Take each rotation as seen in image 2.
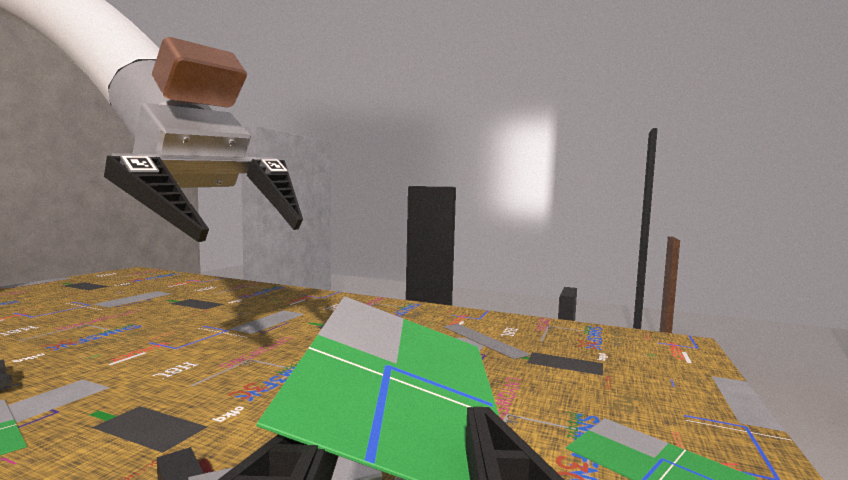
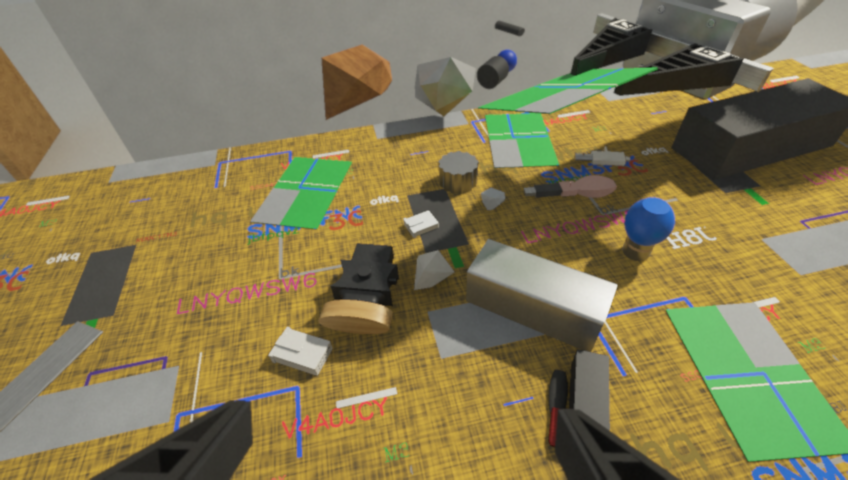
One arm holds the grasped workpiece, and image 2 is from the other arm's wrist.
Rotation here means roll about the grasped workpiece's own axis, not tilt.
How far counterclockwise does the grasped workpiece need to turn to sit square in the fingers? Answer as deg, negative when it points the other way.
-20
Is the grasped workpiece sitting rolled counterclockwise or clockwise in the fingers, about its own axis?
Counterclockwise
